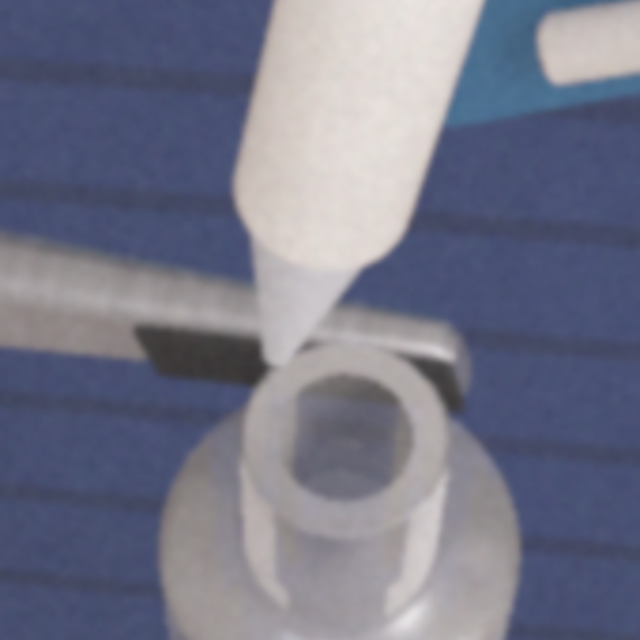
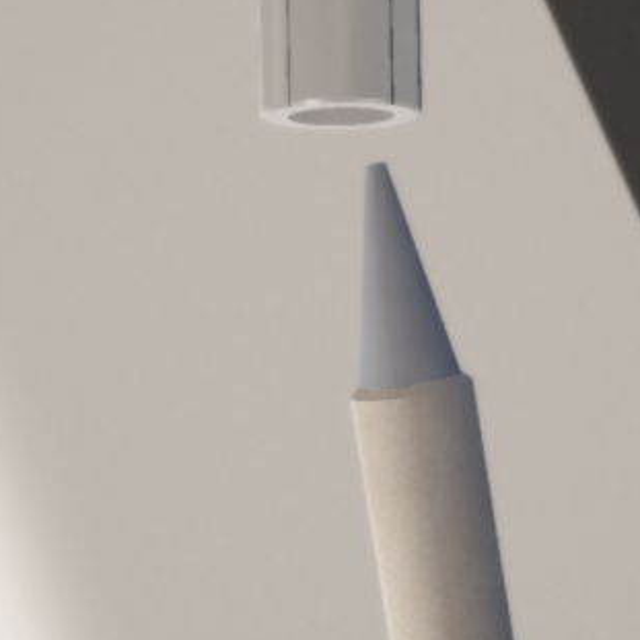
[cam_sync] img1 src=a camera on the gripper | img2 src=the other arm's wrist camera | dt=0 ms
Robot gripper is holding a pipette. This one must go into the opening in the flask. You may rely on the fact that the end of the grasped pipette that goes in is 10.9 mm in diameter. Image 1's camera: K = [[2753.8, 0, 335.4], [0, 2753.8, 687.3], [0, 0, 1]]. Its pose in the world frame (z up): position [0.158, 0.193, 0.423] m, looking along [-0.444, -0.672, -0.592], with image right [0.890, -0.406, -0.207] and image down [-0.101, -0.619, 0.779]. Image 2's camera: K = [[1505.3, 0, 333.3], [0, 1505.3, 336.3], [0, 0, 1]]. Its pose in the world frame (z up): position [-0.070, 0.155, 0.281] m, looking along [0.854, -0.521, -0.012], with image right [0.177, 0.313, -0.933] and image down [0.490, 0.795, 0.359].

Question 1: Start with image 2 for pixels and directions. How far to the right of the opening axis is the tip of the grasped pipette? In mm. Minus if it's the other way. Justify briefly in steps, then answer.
Tip at (375, 163), opening at (341, 116)
Gap along the axis ≈ 6.1 mm
Pushed straight in, it lands at (374, 105)
Its miss has a component of 33.3 px to the right
Scale that way ≈ 9.36 px/mm
Offset = 33.3 / 9.36 = 3.6 mm
=> 3.6
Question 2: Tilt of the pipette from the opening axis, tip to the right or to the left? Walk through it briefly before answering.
Tip at (375, 163)
30 mm back along its center line: (420, 444)
If it were straight, that would be at (380, 451)
The difference has a component of 40.9 px to the right
At about 9.52 px/mm, that's 40.9 / 9.52 = 4.3 mm
Its back end leans asin(4.3 / 30) = 8° that way, so its tip points to the left
=> Left
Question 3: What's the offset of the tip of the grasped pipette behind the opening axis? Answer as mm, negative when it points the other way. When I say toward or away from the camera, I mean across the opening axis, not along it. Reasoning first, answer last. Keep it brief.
Image 2: tip at (375, 163), opening at (341, 116)
Image 1: tip at (277, 354), opening at (345, 437)
Let g be the gap along the axis, d the offset away from image 2's camera, and s the offset to the right in image 2
s ≈ 3.6 mm
In image 2 it looks 4.9 mm out along the axis: 0.99 g + 0.17 d = 4.9
In image 1 it looks -5.9 mm across the axis (right is positive): 0.99 d + 0.16 s = -5.9
Solving: g = 6.1 mm, d = -6.5 mm
=> -6.5
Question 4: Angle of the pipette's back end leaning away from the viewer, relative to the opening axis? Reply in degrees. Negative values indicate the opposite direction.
7
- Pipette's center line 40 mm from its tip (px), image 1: (359, 64)
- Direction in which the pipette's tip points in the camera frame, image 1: [-0.16, 0.39, 0.91]
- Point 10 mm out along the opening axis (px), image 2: (342, 208)
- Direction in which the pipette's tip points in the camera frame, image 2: [-0.16, -0.98, -0.09]
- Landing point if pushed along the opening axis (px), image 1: (277, 383)
